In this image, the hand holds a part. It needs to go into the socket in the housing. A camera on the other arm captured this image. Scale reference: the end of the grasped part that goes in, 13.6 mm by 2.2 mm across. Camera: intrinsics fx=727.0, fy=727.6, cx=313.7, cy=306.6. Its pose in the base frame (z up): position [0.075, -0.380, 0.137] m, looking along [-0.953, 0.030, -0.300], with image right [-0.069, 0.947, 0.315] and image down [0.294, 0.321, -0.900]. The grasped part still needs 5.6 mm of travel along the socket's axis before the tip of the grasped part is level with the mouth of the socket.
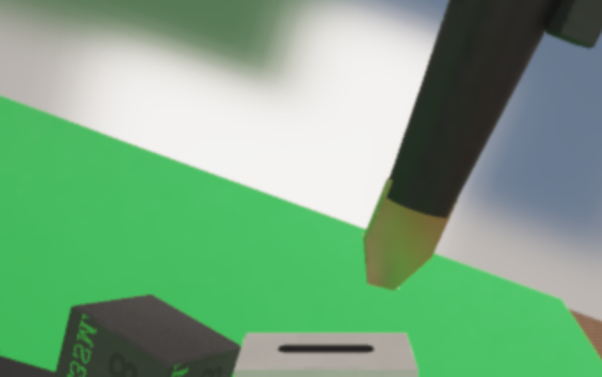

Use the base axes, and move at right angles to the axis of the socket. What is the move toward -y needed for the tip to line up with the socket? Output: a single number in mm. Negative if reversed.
8.4
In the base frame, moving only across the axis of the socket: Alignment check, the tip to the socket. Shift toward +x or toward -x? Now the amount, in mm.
17.2 mm +x
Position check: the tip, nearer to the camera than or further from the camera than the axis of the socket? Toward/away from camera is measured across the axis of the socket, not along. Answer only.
further
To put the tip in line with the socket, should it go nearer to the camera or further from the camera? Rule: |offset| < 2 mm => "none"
nearer
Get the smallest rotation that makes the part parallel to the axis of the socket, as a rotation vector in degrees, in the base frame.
[21, -6, -2]
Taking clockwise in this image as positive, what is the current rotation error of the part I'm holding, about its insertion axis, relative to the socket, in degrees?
-14.5°
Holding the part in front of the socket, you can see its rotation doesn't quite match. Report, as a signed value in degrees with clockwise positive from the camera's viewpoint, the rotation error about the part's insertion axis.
-14.5 degrees
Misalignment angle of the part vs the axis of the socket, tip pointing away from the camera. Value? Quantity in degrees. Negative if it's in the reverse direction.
6.4
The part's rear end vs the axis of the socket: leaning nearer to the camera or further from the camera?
nearer
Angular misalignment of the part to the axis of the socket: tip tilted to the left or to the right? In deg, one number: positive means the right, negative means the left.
-20.4
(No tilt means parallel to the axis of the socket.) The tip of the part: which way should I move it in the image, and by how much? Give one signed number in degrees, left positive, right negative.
-20.4°
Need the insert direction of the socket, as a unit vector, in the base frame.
[0.00, 0.32, -0.95]
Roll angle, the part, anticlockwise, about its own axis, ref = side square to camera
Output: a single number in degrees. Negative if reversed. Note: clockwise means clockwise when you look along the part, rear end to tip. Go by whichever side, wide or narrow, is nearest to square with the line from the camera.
25.7
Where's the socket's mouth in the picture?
x=326, y=348
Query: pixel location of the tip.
x=380, y=286
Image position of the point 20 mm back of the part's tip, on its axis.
x=424, y=184
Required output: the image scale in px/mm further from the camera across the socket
2.2
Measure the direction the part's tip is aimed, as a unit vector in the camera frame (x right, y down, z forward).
[-0.34, 0.85, 0.39]
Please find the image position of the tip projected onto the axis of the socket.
x=325, y=315
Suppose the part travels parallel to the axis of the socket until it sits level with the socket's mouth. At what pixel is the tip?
x=380, y=316
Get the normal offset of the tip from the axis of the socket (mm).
19.4
